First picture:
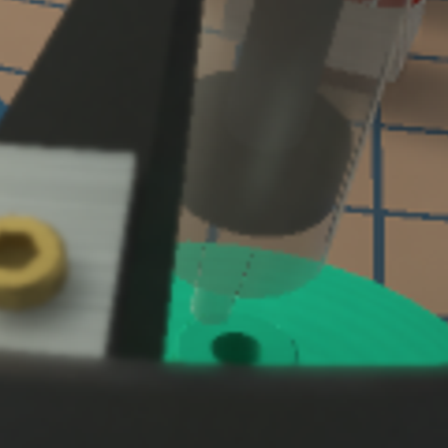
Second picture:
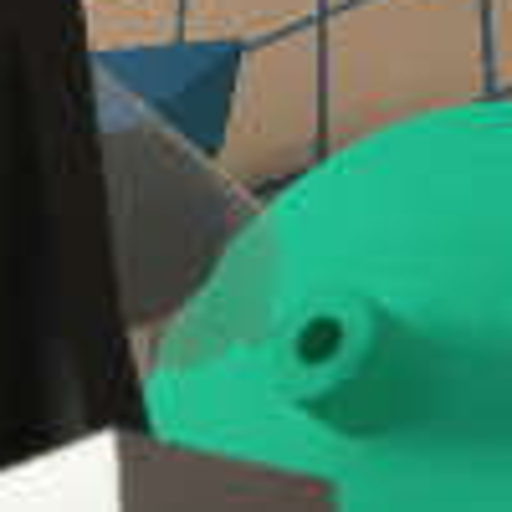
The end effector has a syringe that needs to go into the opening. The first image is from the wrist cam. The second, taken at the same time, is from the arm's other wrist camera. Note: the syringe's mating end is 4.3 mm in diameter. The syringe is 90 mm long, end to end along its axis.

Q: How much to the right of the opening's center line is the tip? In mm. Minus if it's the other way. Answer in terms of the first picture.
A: -2.9
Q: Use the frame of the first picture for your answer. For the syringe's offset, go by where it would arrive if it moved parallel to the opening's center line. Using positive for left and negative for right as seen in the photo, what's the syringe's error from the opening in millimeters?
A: +2.9 mm
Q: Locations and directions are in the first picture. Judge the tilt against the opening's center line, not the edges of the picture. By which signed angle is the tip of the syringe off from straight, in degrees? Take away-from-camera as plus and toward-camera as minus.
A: +4°
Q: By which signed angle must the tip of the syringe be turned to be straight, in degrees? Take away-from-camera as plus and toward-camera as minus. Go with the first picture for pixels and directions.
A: -4°
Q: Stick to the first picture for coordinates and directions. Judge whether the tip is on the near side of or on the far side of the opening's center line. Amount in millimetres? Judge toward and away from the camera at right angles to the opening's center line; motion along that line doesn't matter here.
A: 0.2 mm to the near side
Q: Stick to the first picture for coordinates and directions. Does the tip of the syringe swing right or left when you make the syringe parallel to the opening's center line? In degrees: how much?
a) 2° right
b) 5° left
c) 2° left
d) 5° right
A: d
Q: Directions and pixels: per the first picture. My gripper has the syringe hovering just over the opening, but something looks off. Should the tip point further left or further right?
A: Further right.
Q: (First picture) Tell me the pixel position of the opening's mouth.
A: (236, 349)
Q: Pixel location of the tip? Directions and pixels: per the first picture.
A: (209, 312)
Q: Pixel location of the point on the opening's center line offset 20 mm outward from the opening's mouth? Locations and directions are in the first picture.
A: (261, 191)
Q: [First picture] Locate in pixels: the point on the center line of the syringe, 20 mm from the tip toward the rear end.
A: (254, 158)
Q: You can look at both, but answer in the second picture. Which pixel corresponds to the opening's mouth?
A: (318, 340)
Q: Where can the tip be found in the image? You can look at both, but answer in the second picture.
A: (259, 329)
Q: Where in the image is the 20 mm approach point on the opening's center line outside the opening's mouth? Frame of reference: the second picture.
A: (179, 240)
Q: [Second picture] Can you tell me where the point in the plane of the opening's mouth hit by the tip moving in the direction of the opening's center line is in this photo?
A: (290, 351)
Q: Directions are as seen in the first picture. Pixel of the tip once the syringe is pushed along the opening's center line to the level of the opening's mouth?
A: (205, 346)
